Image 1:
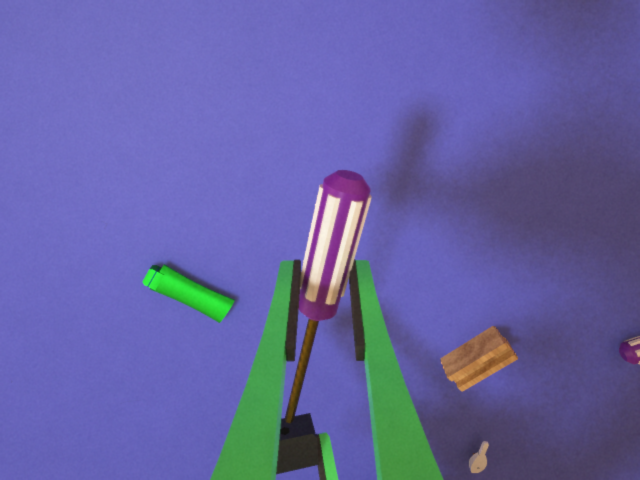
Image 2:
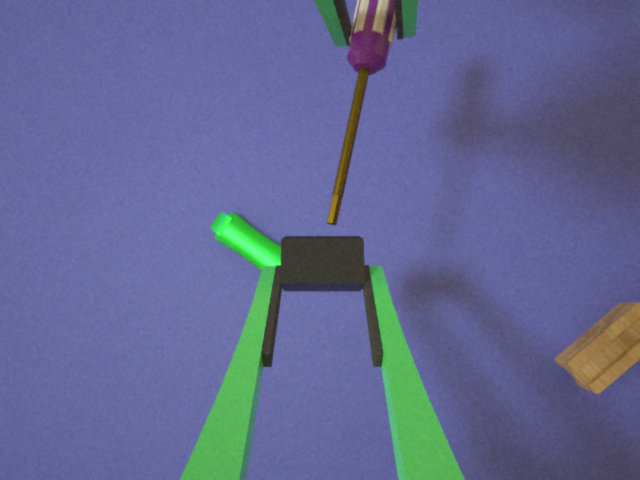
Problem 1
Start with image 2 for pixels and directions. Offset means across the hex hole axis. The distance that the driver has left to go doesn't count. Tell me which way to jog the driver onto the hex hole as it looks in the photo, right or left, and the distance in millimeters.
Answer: Left, 2.2 millimeters
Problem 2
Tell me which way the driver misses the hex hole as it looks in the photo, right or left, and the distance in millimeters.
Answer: Right, 2.2 millimeters
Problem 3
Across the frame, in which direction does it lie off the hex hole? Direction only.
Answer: right
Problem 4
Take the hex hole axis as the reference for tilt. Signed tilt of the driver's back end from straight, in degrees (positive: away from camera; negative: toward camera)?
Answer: -11°
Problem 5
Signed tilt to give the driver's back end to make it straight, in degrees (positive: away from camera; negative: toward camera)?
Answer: +11°
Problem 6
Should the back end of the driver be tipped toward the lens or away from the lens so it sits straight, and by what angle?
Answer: Away from the lens, 11°
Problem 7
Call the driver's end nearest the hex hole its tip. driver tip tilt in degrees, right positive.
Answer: -12
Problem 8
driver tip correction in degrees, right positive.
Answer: 12
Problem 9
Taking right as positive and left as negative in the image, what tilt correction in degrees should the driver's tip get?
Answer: 12°
